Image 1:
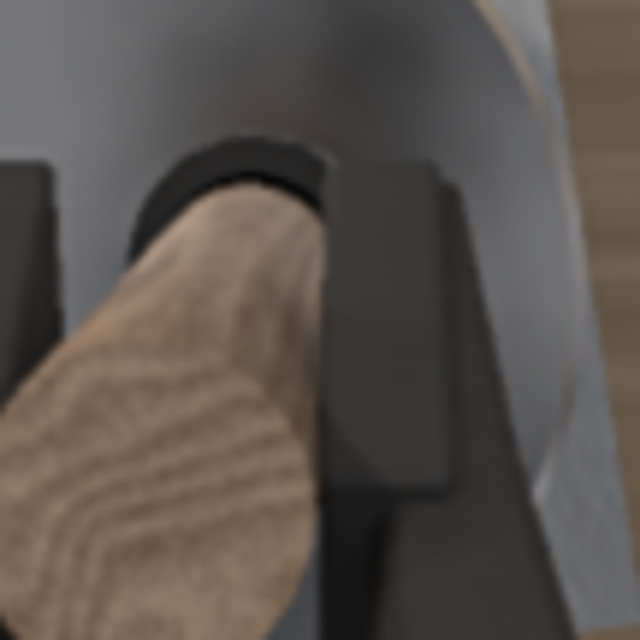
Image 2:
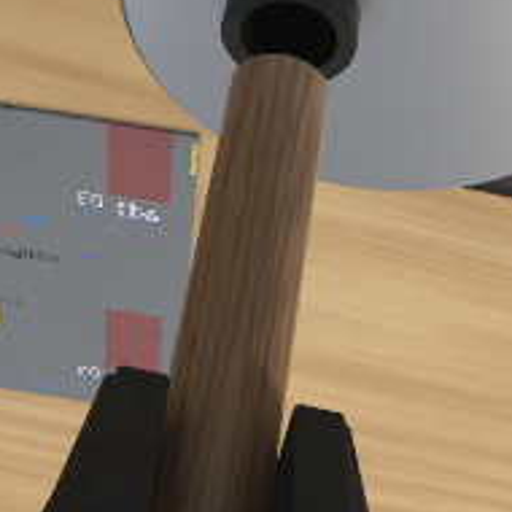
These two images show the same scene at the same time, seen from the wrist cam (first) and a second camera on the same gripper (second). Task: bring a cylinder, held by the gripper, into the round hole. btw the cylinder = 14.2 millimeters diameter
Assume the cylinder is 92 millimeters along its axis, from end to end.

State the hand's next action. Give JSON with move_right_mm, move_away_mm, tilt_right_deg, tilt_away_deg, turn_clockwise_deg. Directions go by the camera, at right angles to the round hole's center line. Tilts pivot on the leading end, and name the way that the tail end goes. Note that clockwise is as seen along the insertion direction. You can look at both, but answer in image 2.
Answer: {"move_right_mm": 0.0, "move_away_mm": 0.2, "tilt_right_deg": 0, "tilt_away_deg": 0, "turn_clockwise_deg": 0}
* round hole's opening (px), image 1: (253, 263)
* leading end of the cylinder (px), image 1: (247, 280)
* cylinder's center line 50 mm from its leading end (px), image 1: (206, 371)
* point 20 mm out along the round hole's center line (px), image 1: (241, 290)
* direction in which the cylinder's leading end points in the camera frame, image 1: [0.00, 0.09, 1.00]
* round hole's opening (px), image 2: (288, 38)
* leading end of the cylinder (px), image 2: (279, 89)
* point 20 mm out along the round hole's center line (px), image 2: (270, 139)
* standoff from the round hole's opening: 10.7 mm
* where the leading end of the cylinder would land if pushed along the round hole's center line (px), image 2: (288, 37)
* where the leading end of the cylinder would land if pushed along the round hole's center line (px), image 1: (253, 266)
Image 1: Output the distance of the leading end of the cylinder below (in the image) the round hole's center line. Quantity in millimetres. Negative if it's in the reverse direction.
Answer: 0.2
